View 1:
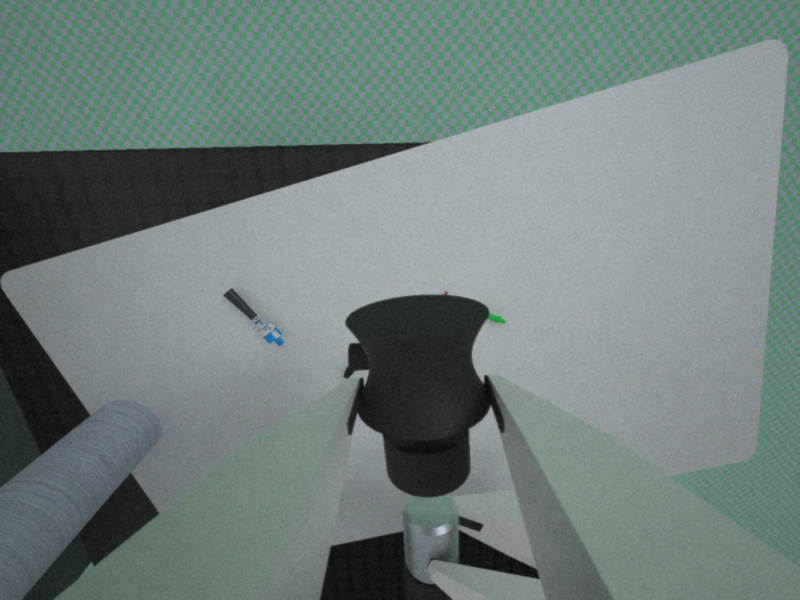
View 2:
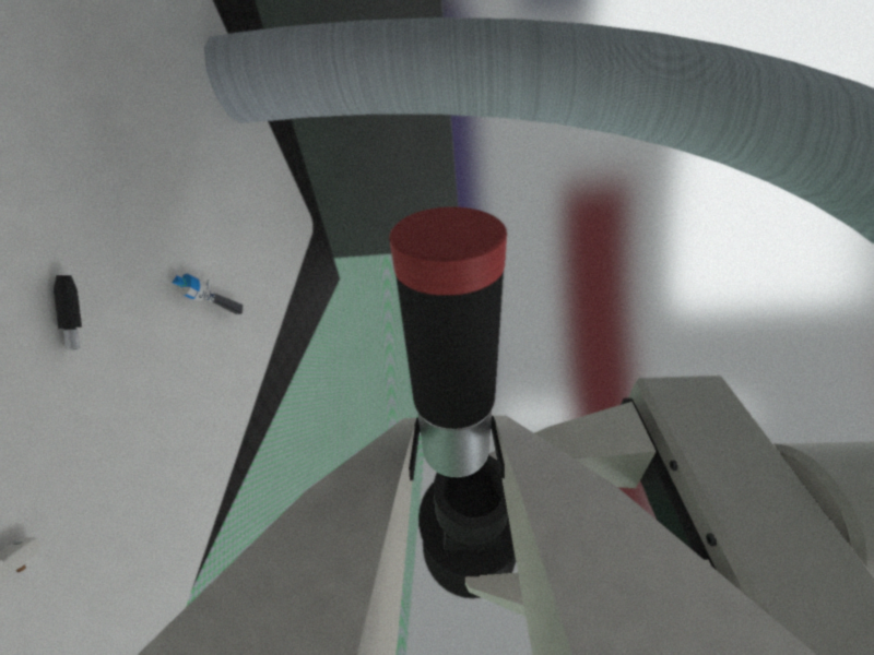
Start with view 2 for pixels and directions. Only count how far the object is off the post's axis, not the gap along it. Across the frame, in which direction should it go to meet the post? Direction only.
left

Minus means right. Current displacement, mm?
-6.6 mm

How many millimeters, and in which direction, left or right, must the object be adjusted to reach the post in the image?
6.6 mm, left

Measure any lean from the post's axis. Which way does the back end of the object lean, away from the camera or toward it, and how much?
Away from the camera, 2.1 degrees.

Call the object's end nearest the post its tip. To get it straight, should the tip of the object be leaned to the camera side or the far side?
Lean it 2.1° to the far side.

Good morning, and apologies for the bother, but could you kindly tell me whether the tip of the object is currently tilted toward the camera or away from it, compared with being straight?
Toward
